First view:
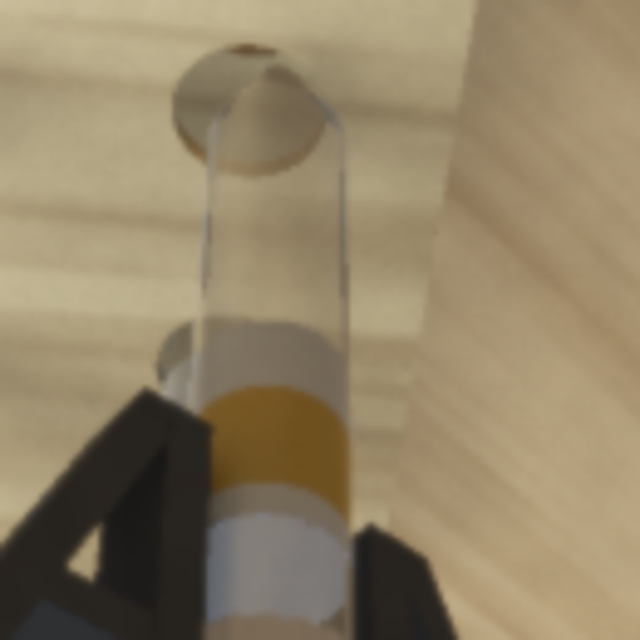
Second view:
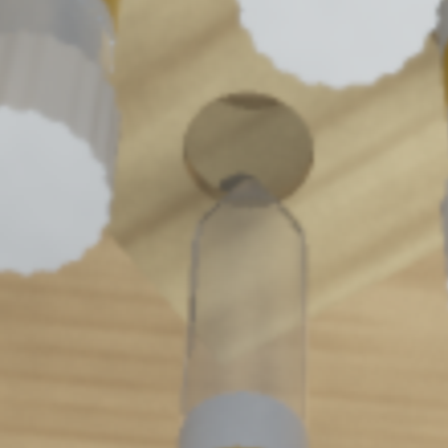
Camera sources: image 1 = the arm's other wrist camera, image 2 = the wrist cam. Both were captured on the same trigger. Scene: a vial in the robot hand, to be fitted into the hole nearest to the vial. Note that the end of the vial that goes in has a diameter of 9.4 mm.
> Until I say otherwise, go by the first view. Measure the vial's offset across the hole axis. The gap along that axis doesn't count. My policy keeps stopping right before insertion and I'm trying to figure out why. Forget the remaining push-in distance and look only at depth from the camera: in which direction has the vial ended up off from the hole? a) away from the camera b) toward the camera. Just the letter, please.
b
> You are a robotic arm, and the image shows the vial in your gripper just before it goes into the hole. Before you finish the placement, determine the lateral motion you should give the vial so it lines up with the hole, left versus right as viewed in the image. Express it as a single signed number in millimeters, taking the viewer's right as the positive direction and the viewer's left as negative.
-2 mm
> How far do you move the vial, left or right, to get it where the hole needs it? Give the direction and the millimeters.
2 mm left
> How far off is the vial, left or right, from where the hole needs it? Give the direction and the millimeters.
2 mm right
